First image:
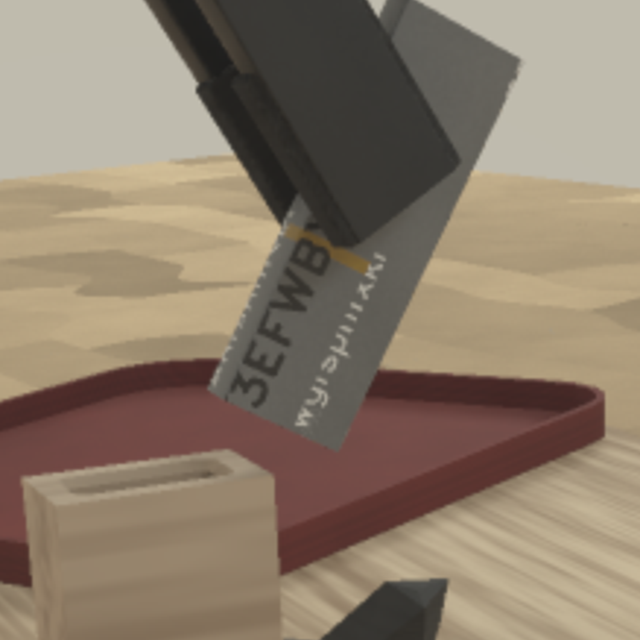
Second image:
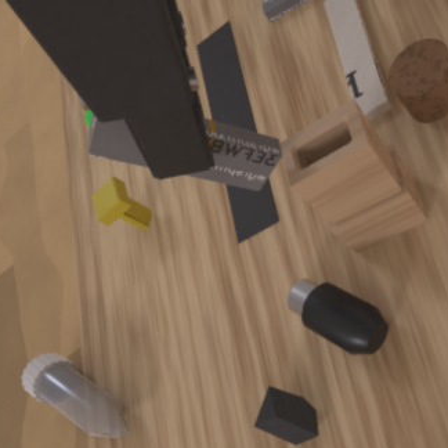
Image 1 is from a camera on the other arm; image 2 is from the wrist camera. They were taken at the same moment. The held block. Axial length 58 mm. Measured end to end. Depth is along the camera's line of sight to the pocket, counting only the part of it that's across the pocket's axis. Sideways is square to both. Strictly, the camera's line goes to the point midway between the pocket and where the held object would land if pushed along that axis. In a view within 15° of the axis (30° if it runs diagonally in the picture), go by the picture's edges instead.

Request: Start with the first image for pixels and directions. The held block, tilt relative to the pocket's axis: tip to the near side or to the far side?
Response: near side

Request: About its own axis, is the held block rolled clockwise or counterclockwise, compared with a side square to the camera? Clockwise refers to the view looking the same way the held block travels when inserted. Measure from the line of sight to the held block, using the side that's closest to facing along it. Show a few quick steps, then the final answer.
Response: Across its tip, its midline runs from (214, 394) to (329, 446)
Square to the camera, that would run from (211, 391) to (334, 450)
So it's rolled about 22° counterclockwise
Answer: counterclockwise

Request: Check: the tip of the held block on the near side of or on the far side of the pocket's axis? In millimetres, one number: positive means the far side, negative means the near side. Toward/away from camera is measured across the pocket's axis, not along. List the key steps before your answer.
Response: The first image: tip at (272, 420), pocket at (145, 476)
The second image: tip at (268, 165), pocket at (321, 143)
Let g be the gap along the axis, d the offset away from the first image's camera, and s the offset to the right in the first image
s ≈ 18.4 mm
In the first image it looks 6.3 mm out along the axis: 0.98 g + 0.22 d - 0.01 s = 6.3
In the second image it looks 7.5 mm out along the axis: 0.68 g - 0.58 d + 0.44 s = 7.5
Solving: g = 5.1 mm, d = 7.0 mm
Answer: 7.0

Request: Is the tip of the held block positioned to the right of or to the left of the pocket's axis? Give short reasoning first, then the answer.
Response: Tip at (272, 420), pocket at (145, 476)
Gap along the axis ≈ 5.0 mm
Pushed straight in, it lands at (274, 456)
Its miss has a component of 130.0 px right
Scale that way ≈ 7.08 px/mm
Offset = 130.0 / 7.08 = 18.4 mm
Answer: right

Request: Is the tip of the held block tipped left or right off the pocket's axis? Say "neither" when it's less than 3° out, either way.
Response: left

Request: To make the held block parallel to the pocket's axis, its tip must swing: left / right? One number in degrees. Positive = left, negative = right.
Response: -29
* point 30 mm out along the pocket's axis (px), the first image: (128, 256)
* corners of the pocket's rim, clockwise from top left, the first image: (65, 479), (205, 460), (226, 472), (82, 493)
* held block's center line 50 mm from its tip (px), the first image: (431, 82)
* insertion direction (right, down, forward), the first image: [0.07, 0.92, 0.37]
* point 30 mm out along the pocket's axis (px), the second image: (274, 89)
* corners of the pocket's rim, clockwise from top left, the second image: (293, 147), (344, 117), (350, 139), (299, 168)
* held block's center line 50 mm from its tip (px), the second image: (120, 129)
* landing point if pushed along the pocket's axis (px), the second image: (276, 172)

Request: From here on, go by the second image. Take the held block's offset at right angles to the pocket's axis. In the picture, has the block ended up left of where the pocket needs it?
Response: Yes

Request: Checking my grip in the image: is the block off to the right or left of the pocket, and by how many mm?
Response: Left, 18.4 mm
